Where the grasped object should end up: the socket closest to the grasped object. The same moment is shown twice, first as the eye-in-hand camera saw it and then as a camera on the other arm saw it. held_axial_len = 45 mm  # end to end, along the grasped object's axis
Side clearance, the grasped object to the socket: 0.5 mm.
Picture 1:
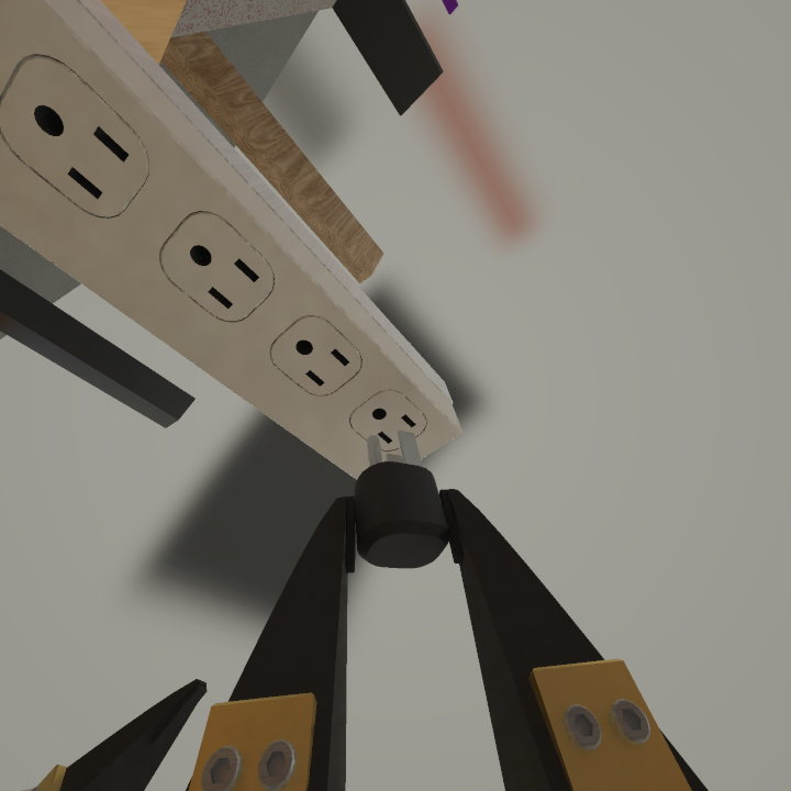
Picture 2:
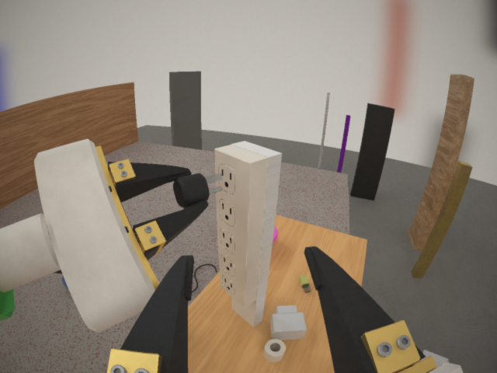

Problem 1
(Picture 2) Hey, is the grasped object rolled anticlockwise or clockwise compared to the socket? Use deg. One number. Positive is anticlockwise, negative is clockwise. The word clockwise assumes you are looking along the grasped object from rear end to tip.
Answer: 29.1
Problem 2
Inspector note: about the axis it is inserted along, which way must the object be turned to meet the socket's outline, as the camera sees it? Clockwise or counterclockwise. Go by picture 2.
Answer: clockwise
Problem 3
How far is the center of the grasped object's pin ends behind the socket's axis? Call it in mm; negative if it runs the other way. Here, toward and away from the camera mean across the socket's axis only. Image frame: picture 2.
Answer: -1.6
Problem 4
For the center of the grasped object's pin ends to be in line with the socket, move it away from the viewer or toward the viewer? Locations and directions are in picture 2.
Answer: Away
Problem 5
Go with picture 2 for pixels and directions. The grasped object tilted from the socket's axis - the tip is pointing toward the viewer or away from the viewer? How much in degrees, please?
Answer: 1.8 degrees away
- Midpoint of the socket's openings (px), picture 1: (388, 422)
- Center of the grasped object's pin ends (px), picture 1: (387, 441)
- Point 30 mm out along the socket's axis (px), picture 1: (395, 477)
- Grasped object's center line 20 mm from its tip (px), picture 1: (394, 482)
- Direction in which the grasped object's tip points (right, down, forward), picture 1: [-0.14, -0.60, 0.79]
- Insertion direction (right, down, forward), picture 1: [-0.09, -0.56, 0.82]
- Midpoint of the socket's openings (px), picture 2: (226, 179)
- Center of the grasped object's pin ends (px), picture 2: (219, 182)
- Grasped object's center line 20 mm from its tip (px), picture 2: (202, 187)
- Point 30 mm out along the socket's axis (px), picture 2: (201, 187)
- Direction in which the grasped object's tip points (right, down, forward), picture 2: [0.72, -0.22, 0.66]
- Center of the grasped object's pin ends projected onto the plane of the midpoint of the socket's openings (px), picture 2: (227, 179)
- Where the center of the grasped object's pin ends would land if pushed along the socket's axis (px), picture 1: (385, 424)
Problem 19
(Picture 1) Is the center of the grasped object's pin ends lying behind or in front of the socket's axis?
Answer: Behind
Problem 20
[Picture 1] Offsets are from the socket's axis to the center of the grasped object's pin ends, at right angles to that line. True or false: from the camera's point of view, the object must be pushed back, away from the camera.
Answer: False
